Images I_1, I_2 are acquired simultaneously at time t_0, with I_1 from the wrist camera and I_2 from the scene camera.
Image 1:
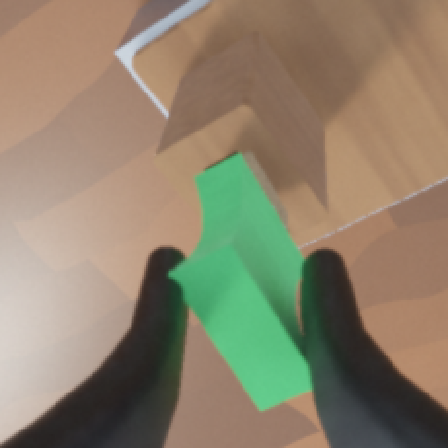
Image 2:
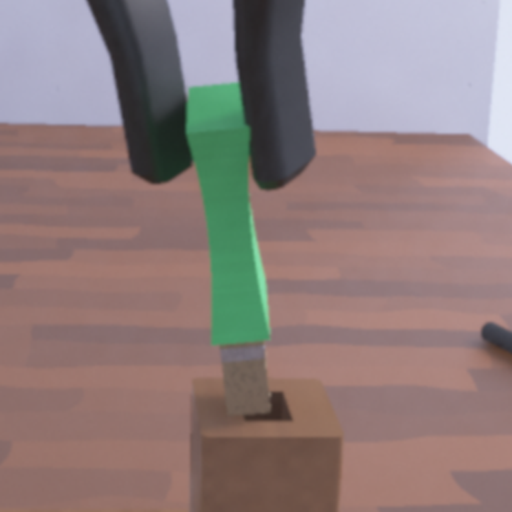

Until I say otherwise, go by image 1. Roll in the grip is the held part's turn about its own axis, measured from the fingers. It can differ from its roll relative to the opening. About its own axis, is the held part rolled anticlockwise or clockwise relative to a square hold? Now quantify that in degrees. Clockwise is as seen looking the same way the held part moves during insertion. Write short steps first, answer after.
Across its tip, its midline runs from (238, 196) to (268, 180)
Square in the fingers, that would run from (236, 188) to (270, 189)
So it's rolled about 31° anticlockwise
=> 31 deg anticlockwise
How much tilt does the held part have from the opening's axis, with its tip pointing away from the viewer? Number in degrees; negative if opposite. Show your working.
If it were straight, the held part would be seen about 34° from end-on
It's seen about 22° from end-on
Its tail end leans 34 - 22 = 12° toward the viewer, so its tip points away from the viewer
=> 12
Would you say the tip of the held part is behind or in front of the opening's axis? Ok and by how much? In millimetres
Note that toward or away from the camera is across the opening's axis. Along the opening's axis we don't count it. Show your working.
Image 1: tip at (253, 188), opening at (242, 188)
Image 2: tip at (248, 394), opening at (264, 405)
Let g be the gap along the axis, d the offset away from image 1's camera, and s the offset to the right in image 1
s ≈ 2.0 mm
In image 1 it looks -0.3 mm out along the axis: 0.56 g + 0.83 d - 0.01 s = -0.3
In image 2 it looks 1.5 mm out along the axis: 0.95 g + 0.27 d + 0.18 s = 1.5
Solving: g = 1.6 mm, d = -1.4 mm
=> 1.4 mm in front
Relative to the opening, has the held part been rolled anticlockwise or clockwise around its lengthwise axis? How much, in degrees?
4 deg clockwise
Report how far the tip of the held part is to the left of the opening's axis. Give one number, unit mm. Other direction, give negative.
-2.0
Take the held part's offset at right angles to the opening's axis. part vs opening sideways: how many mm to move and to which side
2.0 mm, left
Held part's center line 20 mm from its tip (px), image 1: (250, 240)
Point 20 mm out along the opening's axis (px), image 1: (232, 261)
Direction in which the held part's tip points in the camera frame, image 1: [0.07, -0.39, 0.92]
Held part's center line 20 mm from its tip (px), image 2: (235, 270)
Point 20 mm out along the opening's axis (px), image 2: (269, 274)
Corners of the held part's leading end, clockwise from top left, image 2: (227, 378), (266, 374), (269, 412), (228, 416)
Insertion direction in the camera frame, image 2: [-0.04, 0.94, 0.33]
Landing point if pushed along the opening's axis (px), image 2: (247, 405)
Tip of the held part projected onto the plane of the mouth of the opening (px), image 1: (254, 183)
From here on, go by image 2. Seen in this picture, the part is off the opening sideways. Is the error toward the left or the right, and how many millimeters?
Toward the left, 2.5 mm
